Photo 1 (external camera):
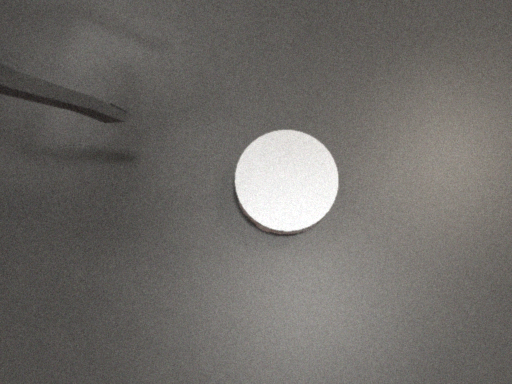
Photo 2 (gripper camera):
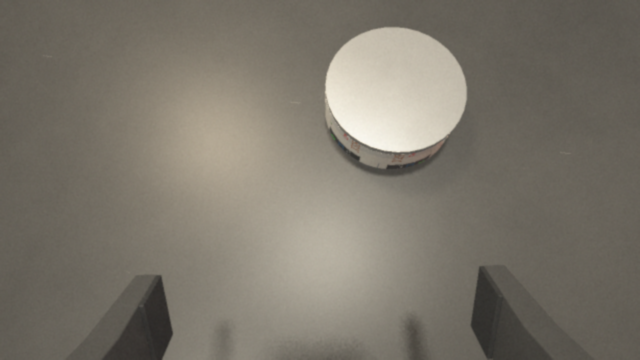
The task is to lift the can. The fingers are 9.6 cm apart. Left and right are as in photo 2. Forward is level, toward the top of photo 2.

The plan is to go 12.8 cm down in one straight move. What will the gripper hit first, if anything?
The table
